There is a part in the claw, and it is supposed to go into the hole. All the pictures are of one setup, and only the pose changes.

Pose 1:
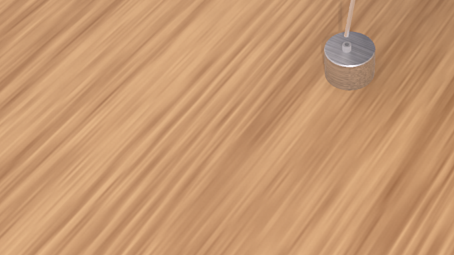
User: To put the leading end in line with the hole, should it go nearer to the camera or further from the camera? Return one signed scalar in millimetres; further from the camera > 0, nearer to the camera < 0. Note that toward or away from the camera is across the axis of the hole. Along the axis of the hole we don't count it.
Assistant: -2.6
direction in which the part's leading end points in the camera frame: [-0.13, 0.66, 0.74]

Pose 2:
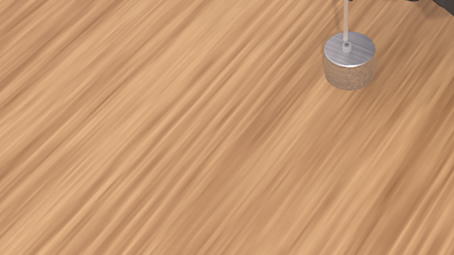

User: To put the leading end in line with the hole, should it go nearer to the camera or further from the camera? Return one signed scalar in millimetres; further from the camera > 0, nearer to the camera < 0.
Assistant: -1.0
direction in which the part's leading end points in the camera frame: [0.01, 0.59, 0.81]

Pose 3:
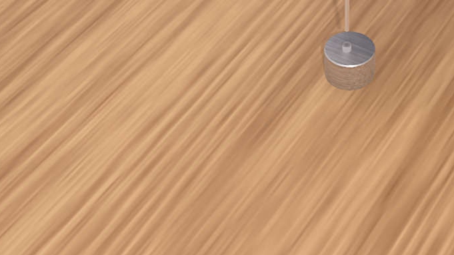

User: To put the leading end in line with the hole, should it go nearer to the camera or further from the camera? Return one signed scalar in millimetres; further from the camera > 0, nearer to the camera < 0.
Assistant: 0.0
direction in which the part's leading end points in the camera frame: [0.03, 0.60, 0.80]

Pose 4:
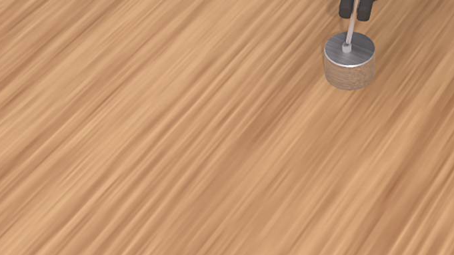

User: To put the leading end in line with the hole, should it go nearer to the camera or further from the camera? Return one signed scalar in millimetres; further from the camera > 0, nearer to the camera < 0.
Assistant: -1.2
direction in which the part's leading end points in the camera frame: [-0.06, 0.27, 0.96]

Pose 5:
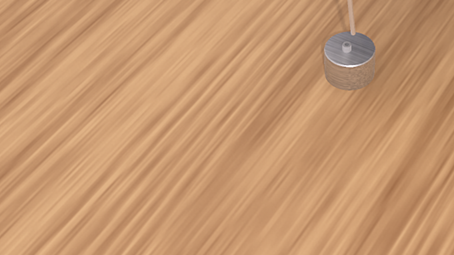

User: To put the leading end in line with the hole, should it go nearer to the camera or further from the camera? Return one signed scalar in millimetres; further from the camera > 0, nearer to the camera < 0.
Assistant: 2.5
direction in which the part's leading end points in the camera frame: [0.12, 0.59, 0.80]

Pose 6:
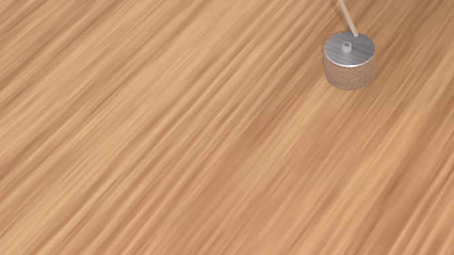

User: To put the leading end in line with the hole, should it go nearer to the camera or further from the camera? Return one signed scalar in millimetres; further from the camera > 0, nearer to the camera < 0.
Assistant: -6.7
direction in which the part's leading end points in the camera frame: [0.41, 0.73, 0.54]

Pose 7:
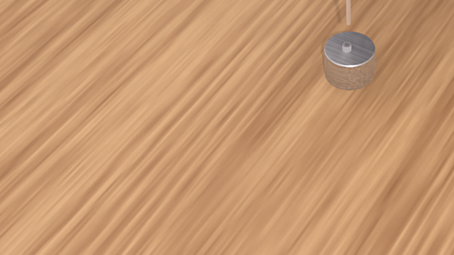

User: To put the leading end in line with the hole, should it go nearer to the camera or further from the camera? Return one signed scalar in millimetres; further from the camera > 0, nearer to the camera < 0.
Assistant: 0.9
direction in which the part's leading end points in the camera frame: [0.04, 0.68, 0.73]

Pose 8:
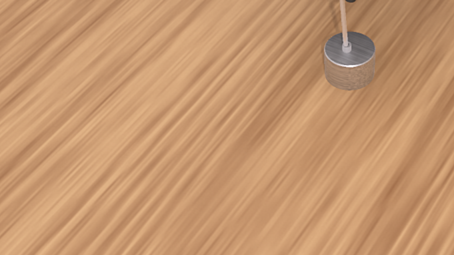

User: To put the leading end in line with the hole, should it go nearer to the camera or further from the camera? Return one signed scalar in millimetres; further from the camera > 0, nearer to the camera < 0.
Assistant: 1.3
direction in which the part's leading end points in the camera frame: [0.09, 0.63, 0.77]
